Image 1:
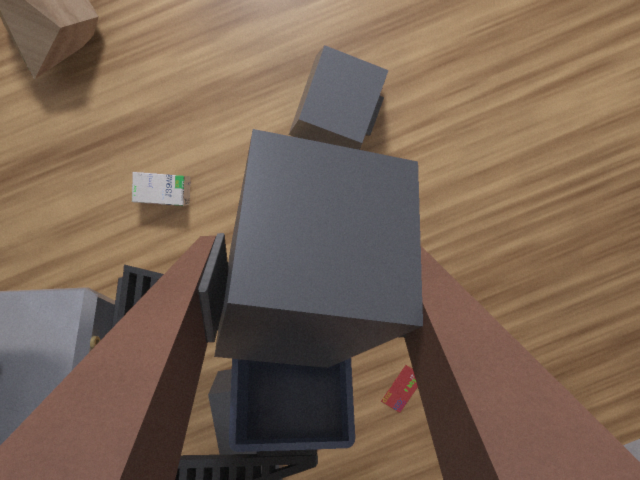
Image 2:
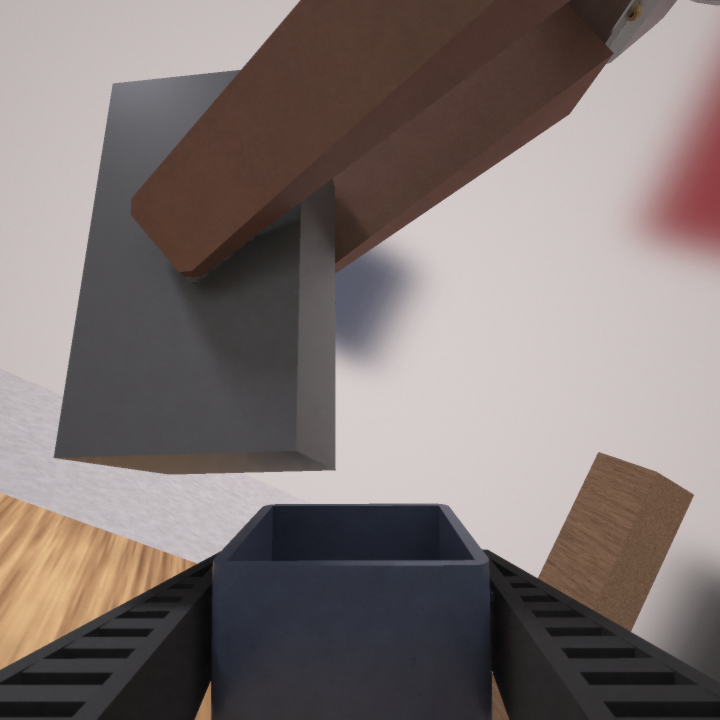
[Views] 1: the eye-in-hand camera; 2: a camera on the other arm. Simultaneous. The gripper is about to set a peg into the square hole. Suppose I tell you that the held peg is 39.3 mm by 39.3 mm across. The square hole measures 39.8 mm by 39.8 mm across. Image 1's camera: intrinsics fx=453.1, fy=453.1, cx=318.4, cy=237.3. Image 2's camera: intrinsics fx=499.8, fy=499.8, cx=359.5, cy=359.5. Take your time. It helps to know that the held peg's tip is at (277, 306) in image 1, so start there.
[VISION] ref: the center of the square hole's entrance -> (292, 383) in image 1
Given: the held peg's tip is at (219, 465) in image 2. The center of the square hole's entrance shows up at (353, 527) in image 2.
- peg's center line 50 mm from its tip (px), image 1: (308, 261)
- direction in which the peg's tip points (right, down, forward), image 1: [-0.24, 0.37, 0.90]
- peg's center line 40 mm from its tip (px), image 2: (231, 276)
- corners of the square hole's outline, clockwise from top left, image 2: (272, 506), (438, 505), (475, 560), (226, 560)
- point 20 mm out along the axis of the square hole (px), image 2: (352, 426)
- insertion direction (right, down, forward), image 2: [0.01, 1.00, -0.07]
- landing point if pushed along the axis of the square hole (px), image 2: (218, 534)
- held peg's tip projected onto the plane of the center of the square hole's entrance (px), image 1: (279, 313)
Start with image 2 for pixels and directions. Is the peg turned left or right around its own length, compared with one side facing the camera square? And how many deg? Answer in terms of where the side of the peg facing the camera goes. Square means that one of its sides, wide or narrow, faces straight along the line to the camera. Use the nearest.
left, 22°
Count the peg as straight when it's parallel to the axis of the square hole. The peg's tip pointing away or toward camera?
toward
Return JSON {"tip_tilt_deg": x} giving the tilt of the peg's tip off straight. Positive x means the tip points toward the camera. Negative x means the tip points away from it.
{"tip_tilt_deg": 13}
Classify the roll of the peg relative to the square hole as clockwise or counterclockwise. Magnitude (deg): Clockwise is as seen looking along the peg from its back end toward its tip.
clockwise, 5°
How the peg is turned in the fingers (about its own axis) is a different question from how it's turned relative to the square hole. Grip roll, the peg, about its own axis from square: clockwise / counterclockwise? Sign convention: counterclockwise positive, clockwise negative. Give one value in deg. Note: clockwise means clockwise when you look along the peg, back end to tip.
-5
